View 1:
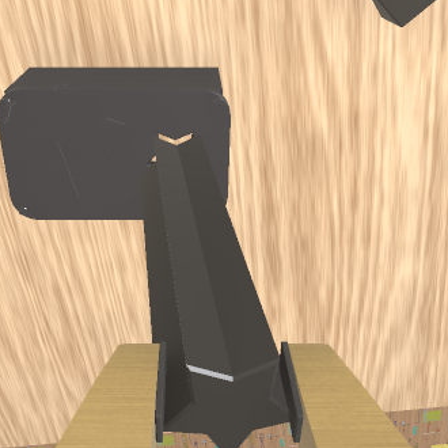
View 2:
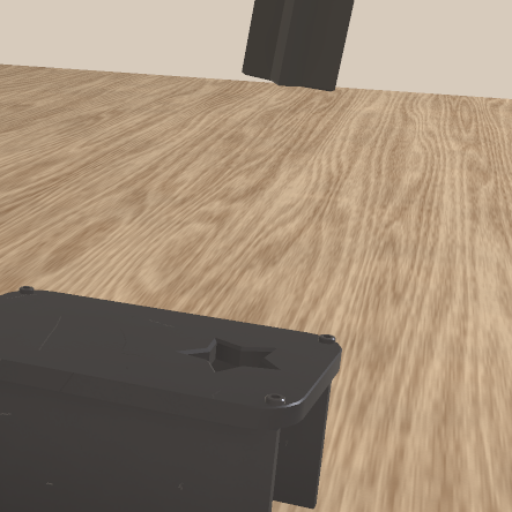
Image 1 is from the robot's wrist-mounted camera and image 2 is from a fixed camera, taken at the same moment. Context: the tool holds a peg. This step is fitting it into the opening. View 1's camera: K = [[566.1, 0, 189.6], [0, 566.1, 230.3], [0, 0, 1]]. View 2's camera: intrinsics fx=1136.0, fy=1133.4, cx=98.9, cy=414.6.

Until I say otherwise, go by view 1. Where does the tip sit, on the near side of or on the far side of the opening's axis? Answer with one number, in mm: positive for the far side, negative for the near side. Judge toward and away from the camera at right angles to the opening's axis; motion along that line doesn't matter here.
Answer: -23
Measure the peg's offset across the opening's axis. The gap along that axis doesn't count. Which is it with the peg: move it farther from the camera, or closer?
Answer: Move it farther from the camera, 23 mm.
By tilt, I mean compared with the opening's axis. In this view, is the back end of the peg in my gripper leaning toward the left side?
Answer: No
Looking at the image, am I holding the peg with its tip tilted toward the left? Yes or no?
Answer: Yes
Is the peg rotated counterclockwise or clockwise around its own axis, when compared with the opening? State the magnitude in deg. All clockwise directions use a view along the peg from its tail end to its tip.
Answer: 0.0°
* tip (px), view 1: [176, 164]
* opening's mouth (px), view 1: [175, 156]
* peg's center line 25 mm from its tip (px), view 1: [184, 198]
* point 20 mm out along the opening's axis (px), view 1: [174, 173]
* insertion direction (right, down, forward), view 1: [0.00, -0.48, 0.87]
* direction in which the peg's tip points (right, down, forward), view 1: [-0.11, -0.49, 0.87]
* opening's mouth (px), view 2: [232, 355]
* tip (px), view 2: [291, 81]
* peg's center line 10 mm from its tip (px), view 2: [299, 40]
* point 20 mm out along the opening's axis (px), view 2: [239, 280]
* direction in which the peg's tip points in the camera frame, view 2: [-0.13, 0.90, 0.42]
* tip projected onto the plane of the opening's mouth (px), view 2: [266, 332]
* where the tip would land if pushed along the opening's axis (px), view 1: [179, 105]
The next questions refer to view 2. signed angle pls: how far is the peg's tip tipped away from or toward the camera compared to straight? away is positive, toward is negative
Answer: +1.9°
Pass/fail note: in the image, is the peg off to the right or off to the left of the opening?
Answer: Off to the right
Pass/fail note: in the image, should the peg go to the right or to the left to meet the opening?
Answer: To the left
